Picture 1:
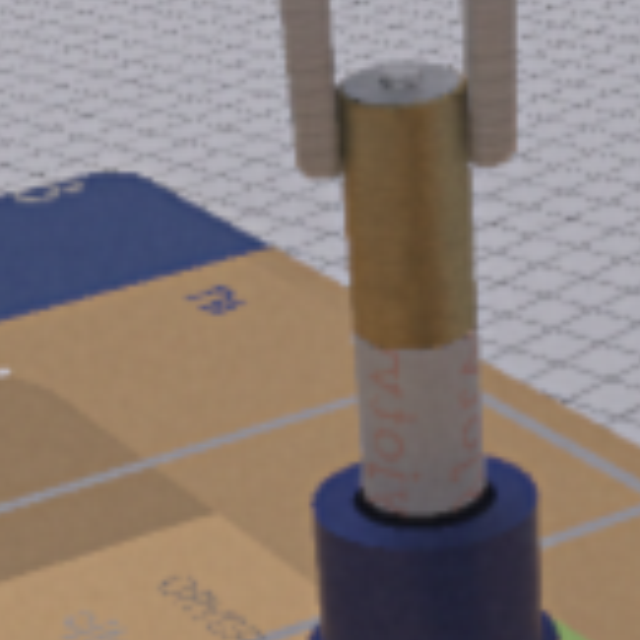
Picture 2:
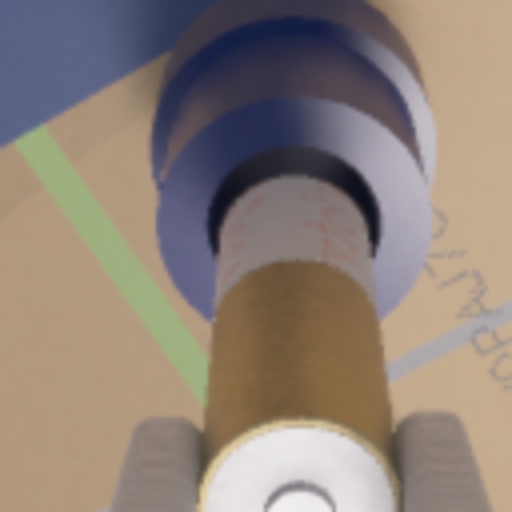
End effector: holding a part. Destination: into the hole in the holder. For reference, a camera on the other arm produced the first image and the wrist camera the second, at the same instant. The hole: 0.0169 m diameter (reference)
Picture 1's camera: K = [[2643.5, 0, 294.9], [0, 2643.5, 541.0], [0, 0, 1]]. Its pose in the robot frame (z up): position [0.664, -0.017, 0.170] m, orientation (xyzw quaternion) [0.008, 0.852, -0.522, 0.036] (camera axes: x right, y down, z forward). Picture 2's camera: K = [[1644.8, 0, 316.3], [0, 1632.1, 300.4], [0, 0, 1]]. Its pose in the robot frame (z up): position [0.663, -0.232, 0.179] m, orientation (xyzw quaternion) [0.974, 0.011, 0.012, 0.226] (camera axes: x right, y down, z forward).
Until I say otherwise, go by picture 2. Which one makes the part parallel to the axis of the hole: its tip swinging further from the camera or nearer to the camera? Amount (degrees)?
3° nearer
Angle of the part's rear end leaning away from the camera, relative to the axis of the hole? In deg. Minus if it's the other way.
-3
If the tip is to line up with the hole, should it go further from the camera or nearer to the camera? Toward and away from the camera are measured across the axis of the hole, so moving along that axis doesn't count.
Nearer
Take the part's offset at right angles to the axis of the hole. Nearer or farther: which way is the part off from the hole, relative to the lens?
Farther
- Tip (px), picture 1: [424, 487]
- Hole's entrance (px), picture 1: [424, 497]
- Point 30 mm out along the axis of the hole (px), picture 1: [411, 256]
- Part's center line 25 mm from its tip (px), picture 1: [413, 293]
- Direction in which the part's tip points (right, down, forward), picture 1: [0.07, 0.87, 0.50]
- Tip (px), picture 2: [294, 244]
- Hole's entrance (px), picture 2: [294, 227]
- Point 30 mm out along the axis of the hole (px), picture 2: [296, 377]
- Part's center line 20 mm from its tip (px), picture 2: [296, 330]
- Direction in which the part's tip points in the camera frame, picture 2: [-0.02, -0.40, 0.92]
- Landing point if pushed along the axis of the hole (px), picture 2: [294, 242]
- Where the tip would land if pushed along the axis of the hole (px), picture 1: [424, 491]
